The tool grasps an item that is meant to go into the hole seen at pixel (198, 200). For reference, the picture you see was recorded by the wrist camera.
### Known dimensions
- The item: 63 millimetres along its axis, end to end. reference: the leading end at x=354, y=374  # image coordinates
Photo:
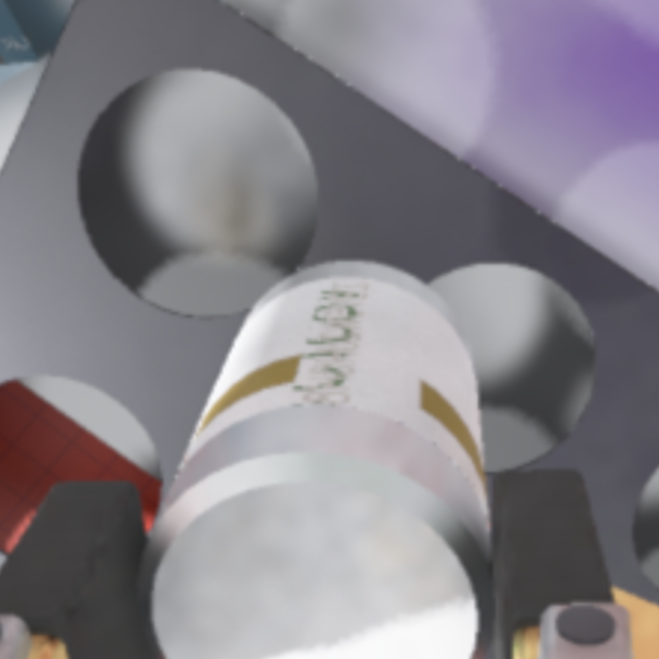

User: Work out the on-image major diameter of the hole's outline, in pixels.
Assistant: 255 px
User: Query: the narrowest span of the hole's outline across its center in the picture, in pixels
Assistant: 234 px
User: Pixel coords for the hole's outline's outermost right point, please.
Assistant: x=318, y=199
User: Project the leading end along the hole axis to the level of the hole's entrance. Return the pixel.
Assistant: x=352, y=320
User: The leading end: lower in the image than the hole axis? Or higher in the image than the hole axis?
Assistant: lower
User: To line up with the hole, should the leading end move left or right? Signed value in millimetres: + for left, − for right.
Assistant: +25.9
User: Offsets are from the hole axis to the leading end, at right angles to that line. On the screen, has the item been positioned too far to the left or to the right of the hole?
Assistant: It has been positioned too far to the right.
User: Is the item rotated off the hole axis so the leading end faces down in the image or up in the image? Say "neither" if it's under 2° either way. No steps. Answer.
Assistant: up
